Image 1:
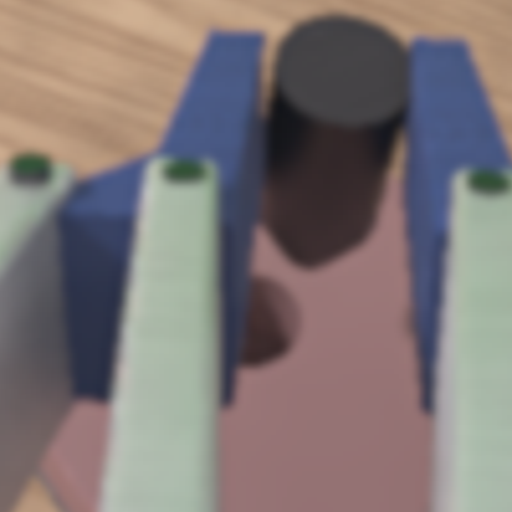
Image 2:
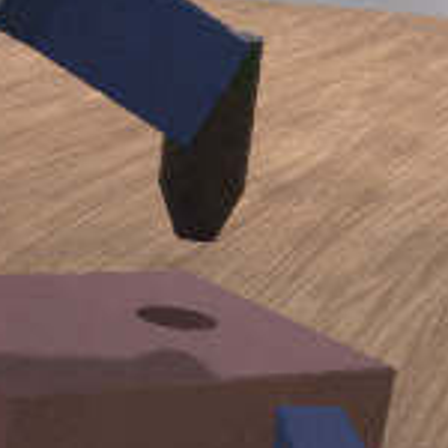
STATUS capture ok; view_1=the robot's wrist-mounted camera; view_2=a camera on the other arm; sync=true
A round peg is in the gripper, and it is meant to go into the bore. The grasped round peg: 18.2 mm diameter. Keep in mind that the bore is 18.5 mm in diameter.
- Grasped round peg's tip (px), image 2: (195, 236)
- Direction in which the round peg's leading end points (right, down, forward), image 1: [-0.14, 0.66, 0.74]

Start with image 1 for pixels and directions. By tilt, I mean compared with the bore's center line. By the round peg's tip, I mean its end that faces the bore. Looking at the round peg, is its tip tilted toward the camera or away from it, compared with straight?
away
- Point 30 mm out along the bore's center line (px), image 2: (197, 184)

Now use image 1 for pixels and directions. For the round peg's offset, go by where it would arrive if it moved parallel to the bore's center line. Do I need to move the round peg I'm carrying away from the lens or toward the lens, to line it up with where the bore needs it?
I need to move it toward the lens.

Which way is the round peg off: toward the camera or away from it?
Away from the camera, 1.5 mm.

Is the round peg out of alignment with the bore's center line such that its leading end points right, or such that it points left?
Left

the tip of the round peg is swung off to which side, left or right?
left
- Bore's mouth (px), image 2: (177, 318)
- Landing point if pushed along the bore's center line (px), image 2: (181, 329)
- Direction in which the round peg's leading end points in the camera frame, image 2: [-0.09, 0.92, 0.37]
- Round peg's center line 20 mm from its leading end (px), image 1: (324, 168)
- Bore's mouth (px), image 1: (246, 319)
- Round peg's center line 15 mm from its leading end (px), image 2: (203, 166)
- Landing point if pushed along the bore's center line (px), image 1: (301, 315)
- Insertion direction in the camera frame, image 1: [-0.09, 0.68, 0.72]
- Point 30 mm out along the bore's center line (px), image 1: (249, 212)
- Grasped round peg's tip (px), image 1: (308, 245)
